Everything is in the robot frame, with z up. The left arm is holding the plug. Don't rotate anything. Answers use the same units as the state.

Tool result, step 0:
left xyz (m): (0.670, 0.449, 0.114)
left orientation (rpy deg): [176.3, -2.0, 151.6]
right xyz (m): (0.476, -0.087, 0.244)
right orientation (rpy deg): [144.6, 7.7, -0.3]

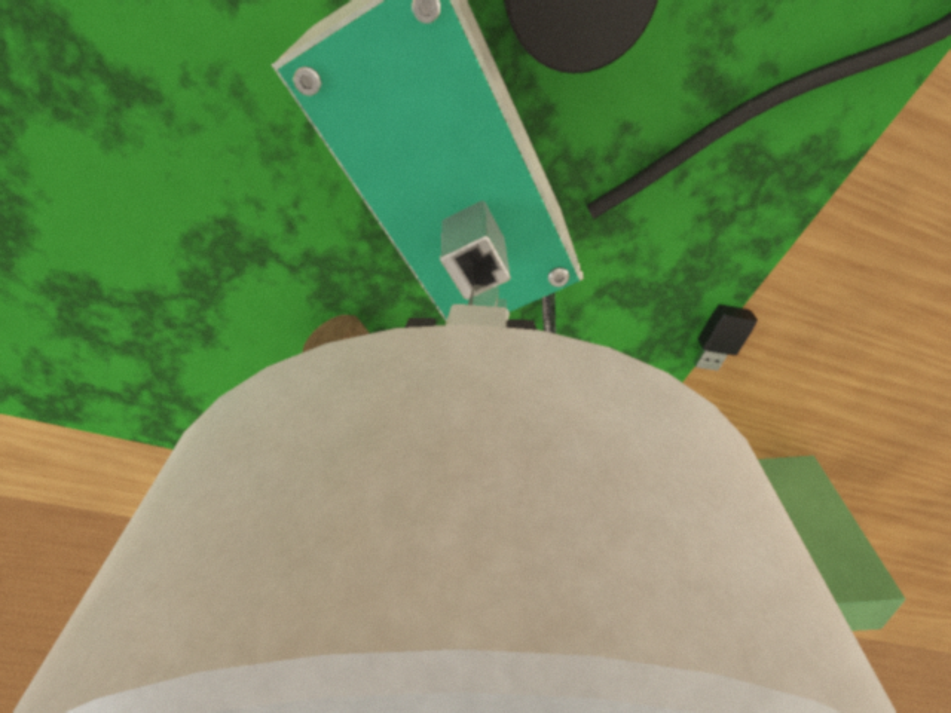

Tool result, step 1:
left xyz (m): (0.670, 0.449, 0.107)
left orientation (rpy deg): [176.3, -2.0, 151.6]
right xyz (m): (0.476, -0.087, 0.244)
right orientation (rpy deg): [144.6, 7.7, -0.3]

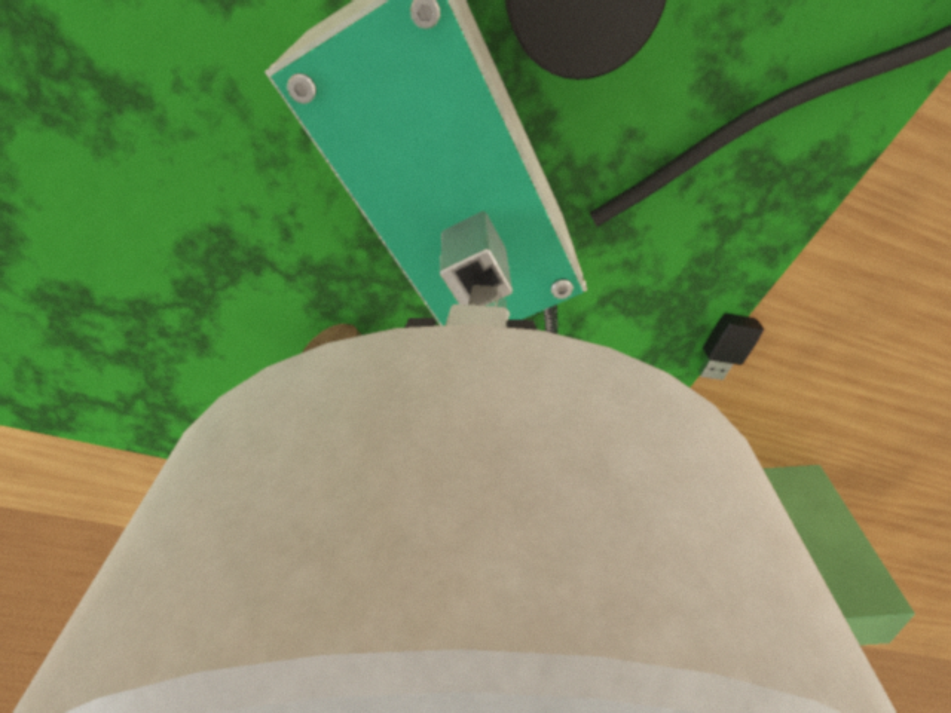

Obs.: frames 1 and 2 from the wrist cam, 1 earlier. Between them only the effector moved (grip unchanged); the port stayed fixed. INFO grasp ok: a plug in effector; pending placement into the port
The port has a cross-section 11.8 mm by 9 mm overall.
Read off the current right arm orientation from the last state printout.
[144.6, 7.7, -0.3]

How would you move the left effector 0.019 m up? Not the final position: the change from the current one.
(0.000, 0.000, 0.019)
